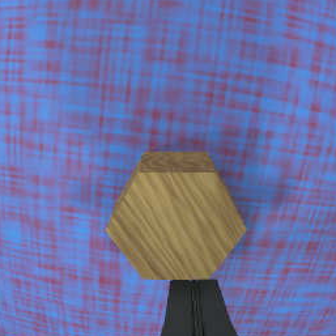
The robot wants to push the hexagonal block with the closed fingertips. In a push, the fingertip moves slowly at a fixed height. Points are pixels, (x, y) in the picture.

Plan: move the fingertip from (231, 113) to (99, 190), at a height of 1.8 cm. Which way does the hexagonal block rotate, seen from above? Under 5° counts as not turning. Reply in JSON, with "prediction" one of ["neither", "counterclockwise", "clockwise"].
{"prediction": "counterclockwise"}
